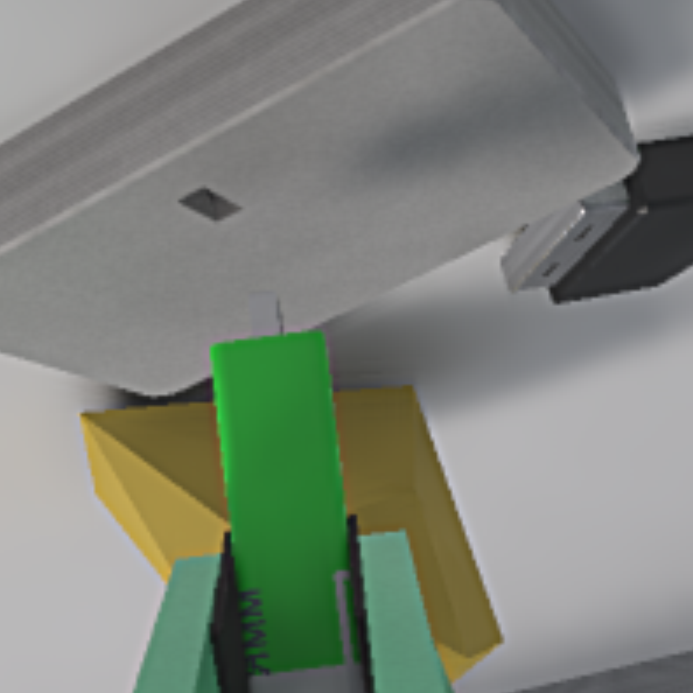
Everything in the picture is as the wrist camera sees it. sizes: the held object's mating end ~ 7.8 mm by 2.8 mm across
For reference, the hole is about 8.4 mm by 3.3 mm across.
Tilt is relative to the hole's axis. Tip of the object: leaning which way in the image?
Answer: Right
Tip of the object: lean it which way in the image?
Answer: Left
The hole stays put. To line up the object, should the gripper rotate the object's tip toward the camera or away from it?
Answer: Rotate the tip 4° away from the camera.
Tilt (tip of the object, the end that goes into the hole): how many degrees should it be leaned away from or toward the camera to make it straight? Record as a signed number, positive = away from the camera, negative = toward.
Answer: 4°
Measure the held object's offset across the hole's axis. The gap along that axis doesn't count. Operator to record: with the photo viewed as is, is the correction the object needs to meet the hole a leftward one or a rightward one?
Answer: Leftward
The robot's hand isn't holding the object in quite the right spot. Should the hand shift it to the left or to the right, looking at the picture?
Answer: It should shift it to the left.
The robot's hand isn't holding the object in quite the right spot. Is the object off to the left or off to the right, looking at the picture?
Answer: It's off to the right.
